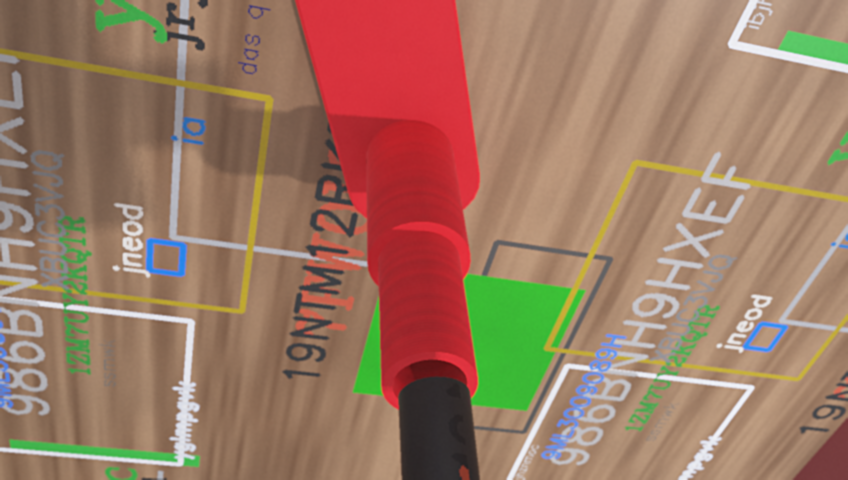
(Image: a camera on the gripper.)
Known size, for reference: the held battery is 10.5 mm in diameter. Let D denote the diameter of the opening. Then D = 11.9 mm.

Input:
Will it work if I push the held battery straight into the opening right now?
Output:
No. Swing the held battery's rear end 9 degrees closer to the camera, pivoting on its tip. Shift the held battery 0.5 mm left and 6.9 mm farther from the camera. Then push it straight in.
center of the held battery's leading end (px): (434, 394)
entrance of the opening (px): (429, 385)
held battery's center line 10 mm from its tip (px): (439, 457)
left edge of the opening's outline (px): (392, 388)
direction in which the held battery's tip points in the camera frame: [-0.06, -0.74, 0.67]
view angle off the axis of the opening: 50 degrees
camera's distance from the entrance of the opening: 12.7 cm
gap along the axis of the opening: 7.6 mm
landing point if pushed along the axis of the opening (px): (430, 355)
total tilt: 9 degrees
